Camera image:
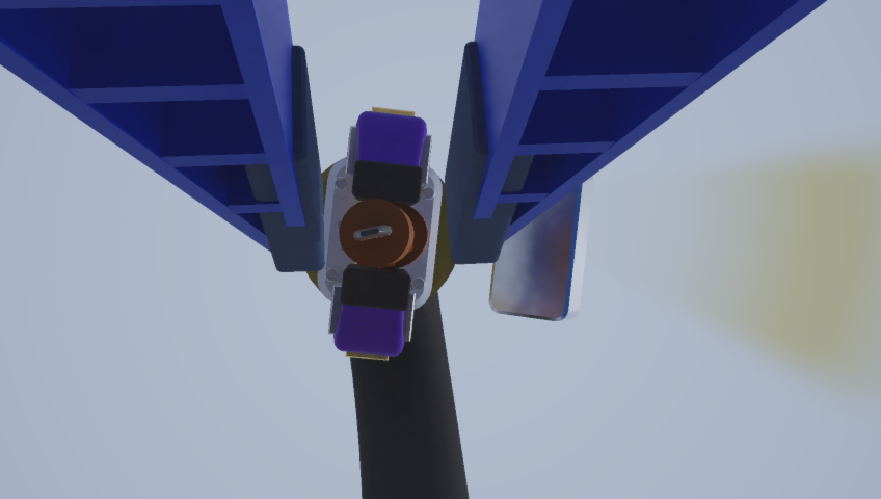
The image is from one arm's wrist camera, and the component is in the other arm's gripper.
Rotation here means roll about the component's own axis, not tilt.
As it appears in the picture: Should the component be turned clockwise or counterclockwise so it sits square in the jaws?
clockwise
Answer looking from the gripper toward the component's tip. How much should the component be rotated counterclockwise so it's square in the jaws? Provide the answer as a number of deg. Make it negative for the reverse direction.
18
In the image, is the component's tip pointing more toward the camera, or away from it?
toward
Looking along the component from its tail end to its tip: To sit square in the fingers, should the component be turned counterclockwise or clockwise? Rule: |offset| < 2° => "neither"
counterclockwise
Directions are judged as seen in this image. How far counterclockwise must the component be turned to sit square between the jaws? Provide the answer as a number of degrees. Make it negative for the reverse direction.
-18
